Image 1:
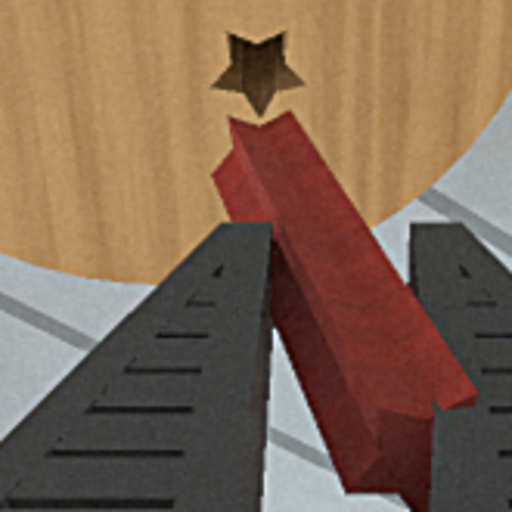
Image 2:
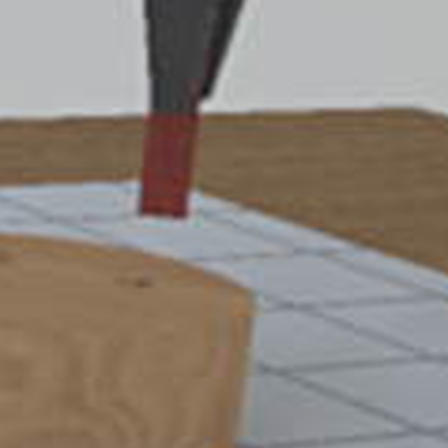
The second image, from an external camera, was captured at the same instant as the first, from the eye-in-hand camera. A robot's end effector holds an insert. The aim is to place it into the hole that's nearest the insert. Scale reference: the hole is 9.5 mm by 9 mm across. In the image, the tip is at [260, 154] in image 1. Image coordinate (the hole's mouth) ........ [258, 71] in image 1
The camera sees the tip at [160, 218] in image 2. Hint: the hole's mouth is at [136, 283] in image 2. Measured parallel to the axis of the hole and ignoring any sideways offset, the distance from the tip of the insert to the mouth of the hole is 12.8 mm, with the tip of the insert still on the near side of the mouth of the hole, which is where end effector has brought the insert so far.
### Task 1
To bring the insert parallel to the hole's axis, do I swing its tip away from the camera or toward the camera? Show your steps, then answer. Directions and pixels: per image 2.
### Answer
If it were straight, the insert would be seen about 79° from end-on
It's seen about 89° from end-on
Its tail end leans 89 - 79 = 10° away from the camera, so its tip points toward the camera
Answer: Away
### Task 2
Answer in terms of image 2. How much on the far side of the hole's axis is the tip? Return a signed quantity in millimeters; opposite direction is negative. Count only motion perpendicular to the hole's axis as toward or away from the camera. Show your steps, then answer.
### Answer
Image 2: tip at [160, 218], hole at [136, 283]
Image 1: tip at [260, 154], hole at [258, 71]
Let g be the gap along the axis, d the offset away from image 2's camera, and s the offset to the right in image 2
s ≈ 2.8 mm
In image 2 it looks 12.3 mm out along the axis: 0.98 g + 0.22 d = 12.3
In image 1 it looks -0.1 mm across the axis (right is positive): 0.96 d + 0.26 s = -0.1
Solving: g = 12.7 mm, d = -0.9 mm
Answer: -0.9
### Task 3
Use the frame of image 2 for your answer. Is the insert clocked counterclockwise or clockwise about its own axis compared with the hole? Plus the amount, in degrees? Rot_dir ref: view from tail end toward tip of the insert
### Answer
0°
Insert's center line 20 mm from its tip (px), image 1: [311, 248]
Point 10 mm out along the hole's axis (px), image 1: [259, 111]
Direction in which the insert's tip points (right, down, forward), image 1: [-0.25, -0.47, 0.85]
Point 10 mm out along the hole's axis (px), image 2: [143, 230]
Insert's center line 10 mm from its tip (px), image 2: [167, 163]
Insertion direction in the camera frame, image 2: [-0.07, 0.95, 0.30]
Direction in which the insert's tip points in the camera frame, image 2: [-0.10, 0.99, 0.12]
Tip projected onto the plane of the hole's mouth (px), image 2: [151, 286]
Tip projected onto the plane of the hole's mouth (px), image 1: [258, 99]
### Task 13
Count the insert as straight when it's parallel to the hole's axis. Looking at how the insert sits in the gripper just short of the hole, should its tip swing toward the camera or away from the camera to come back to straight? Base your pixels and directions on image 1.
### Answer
Its tip should swing 3° toward the camera.
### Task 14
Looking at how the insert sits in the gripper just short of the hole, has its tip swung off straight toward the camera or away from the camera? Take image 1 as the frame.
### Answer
Its tip has swung 3° away from the camera.
